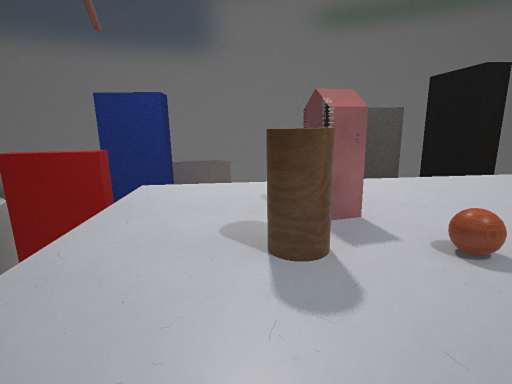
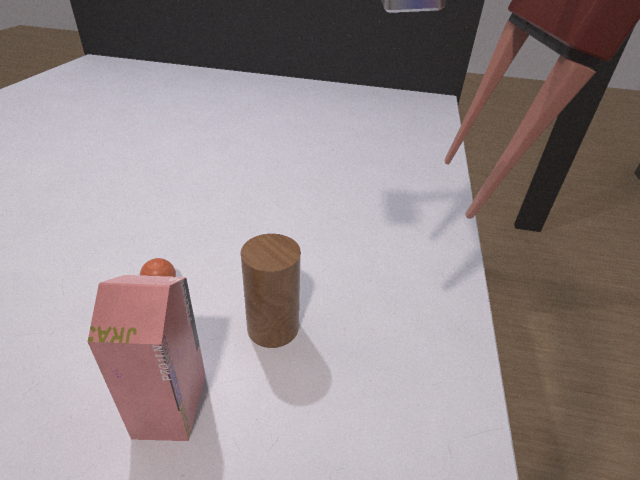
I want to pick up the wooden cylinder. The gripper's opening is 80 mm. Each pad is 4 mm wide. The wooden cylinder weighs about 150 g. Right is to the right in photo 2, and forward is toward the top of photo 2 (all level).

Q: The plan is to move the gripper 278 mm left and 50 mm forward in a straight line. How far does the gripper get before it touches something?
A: All the way
